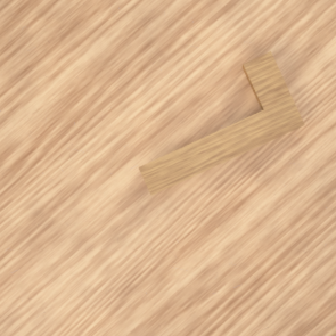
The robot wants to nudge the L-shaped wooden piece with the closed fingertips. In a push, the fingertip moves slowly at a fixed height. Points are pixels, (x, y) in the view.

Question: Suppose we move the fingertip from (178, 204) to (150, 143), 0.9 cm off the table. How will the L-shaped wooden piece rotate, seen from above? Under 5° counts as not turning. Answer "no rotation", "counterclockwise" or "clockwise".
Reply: clockwise
